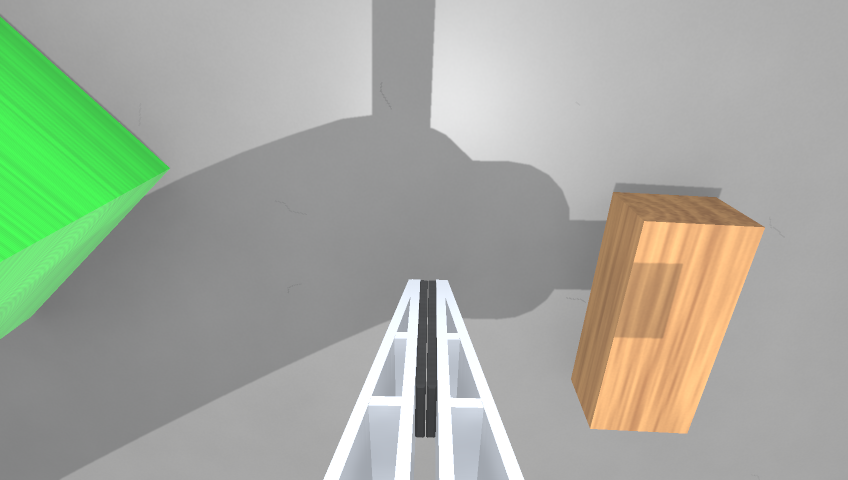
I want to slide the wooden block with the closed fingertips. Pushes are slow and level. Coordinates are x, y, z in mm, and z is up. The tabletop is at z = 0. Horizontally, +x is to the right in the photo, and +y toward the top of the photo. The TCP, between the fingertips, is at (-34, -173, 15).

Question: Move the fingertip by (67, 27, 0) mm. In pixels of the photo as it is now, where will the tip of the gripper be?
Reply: (665, 222)

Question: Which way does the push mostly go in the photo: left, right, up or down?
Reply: right

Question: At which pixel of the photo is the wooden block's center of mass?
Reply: (651, 316)

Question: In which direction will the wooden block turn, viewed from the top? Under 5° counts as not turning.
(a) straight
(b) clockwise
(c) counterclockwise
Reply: b

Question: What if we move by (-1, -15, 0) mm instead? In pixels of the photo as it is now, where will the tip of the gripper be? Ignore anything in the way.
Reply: (426, 340)

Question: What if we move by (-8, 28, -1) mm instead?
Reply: (399, 215)

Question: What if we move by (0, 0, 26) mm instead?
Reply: (426, 355)

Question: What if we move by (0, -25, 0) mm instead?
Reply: (427, 366)
